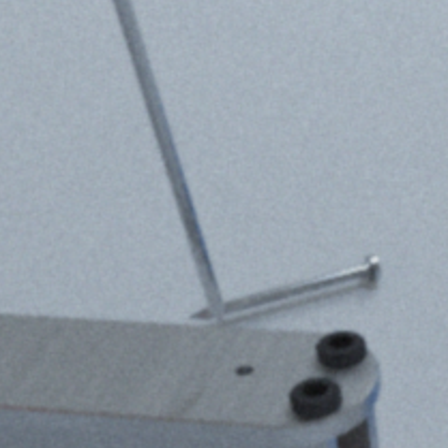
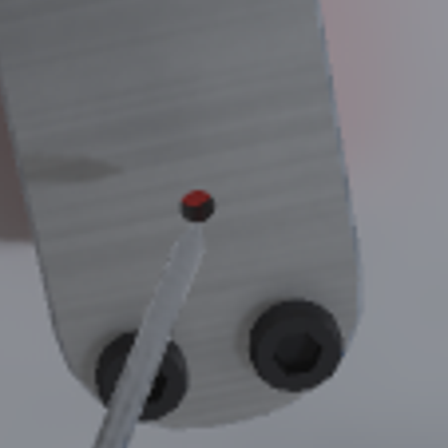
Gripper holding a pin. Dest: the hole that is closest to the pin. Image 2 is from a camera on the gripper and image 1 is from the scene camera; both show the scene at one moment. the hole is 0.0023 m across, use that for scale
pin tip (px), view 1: (221, 323)
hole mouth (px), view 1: (244, 370)
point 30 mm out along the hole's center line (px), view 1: (208, 148)
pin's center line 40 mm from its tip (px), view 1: (142, 66)
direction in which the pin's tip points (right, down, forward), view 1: [0.15, 0.74, 0.65]
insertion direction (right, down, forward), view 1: [0.10, 0.89, 0.44]
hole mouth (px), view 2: (197, 206)
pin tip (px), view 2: (198, 224)
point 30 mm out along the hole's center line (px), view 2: (237, 425)
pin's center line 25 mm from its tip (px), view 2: (115, 433)
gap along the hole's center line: 7 mm
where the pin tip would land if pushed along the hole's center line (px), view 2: (190, 181)
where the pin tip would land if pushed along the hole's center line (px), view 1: (229, 370)

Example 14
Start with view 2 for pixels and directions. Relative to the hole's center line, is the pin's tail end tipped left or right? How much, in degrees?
left, 16°

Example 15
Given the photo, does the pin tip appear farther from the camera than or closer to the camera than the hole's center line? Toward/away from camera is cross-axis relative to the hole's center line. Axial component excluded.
closer

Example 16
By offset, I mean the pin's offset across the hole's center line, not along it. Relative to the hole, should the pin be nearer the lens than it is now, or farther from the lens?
Farther
